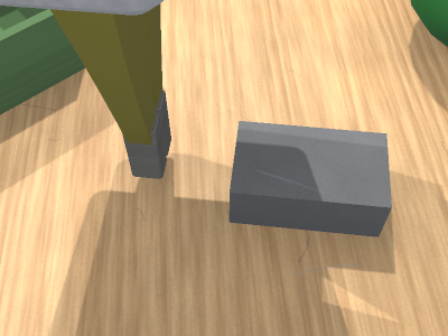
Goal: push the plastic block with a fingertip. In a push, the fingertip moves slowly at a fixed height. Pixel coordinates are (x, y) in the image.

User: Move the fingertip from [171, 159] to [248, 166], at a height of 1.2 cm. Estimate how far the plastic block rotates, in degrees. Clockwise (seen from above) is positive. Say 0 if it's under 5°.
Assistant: 0
